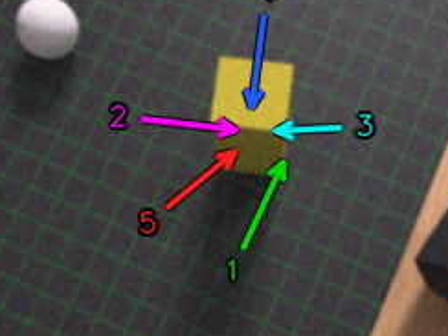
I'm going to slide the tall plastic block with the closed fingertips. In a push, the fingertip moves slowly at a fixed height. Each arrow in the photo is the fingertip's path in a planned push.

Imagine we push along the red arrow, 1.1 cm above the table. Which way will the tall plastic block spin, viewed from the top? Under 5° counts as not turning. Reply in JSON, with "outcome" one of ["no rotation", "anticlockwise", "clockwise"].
{"outcome": "no rotation"}

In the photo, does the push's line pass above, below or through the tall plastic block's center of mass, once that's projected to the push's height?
Through it
